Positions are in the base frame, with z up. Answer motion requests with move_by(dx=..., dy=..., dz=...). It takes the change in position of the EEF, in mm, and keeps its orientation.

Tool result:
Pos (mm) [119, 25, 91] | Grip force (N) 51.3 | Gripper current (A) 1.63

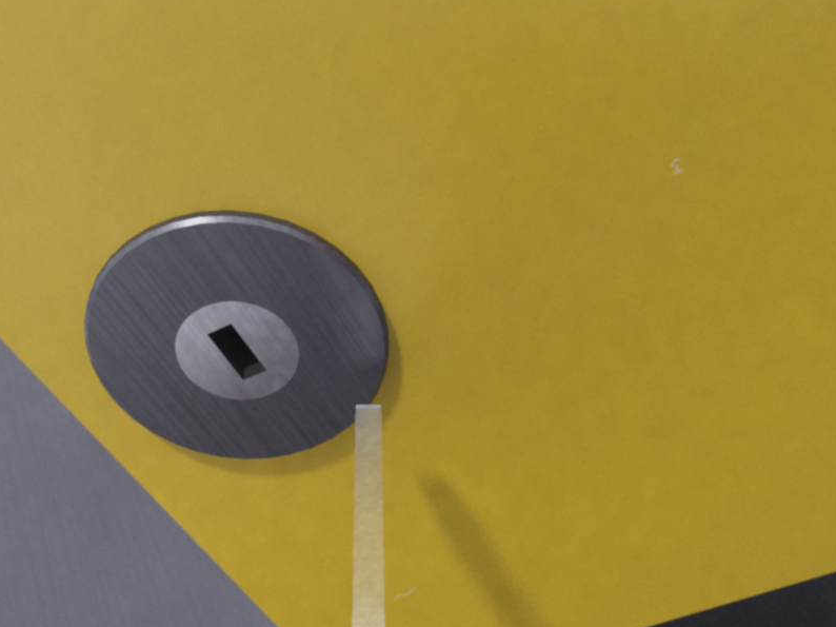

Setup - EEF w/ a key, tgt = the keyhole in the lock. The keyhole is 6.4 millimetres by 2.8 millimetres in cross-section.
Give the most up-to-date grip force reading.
51.3 N
